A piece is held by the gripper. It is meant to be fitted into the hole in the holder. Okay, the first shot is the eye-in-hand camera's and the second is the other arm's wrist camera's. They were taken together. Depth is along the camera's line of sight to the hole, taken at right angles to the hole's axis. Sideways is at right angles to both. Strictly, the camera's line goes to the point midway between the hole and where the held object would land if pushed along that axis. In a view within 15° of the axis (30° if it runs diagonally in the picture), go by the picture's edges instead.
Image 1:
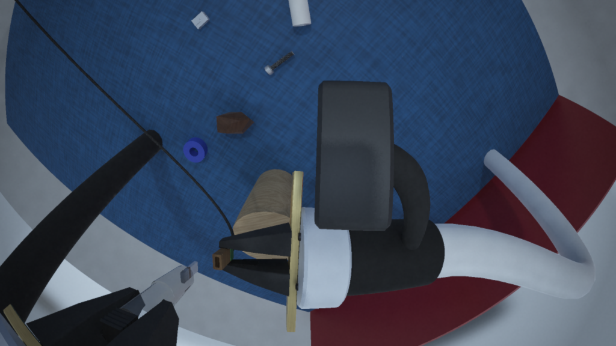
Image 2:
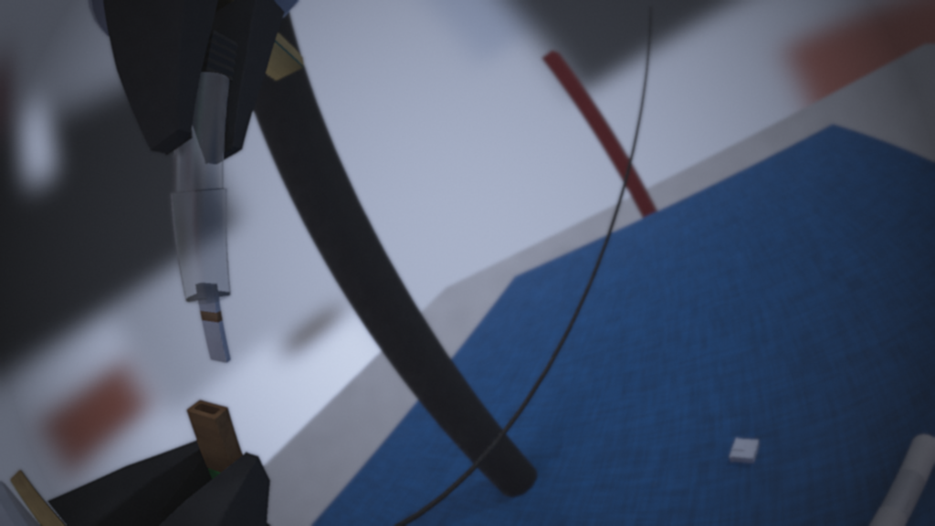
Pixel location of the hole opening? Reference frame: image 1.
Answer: (217, 262)

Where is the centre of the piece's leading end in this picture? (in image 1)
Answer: (196, 266)

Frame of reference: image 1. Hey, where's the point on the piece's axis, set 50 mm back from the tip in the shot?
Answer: (150, 305)

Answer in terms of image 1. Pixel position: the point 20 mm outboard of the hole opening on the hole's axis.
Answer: (203, 274)

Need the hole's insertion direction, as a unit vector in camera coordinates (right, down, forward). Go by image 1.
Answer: [-0.02, 0.05, 1.00]

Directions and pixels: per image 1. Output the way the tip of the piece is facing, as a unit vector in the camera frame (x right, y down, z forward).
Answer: [-0.08, 0.05, 1.00]

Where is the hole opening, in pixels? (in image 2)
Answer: (206, 408)

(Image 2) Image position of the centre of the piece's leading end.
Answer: (220, 359)

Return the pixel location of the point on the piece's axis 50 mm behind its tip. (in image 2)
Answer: (199, 144)

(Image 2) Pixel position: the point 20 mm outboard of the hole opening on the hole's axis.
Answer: (187, 325)

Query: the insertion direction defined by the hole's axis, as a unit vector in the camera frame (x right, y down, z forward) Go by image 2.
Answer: [-0.02, 0.99, 0.14]

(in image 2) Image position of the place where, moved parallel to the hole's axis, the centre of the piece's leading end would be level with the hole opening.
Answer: (227, 388)

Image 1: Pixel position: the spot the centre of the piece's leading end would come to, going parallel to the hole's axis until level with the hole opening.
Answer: (201, 261)

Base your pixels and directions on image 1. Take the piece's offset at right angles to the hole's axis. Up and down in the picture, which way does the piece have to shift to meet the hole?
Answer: Down

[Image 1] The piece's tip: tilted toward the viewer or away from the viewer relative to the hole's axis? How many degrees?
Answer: away, 2.5°

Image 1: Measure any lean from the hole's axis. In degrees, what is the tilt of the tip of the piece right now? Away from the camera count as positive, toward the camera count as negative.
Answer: +2.5°

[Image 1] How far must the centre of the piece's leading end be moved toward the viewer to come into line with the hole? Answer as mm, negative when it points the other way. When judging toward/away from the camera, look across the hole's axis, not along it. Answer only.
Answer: 8.5

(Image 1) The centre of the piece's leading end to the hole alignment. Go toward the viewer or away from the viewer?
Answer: toward

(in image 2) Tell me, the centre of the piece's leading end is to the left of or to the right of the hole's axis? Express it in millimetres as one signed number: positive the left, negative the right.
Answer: -6.5

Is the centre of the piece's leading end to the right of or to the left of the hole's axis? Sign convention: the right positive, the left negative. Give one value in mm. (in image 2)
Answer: 6.5
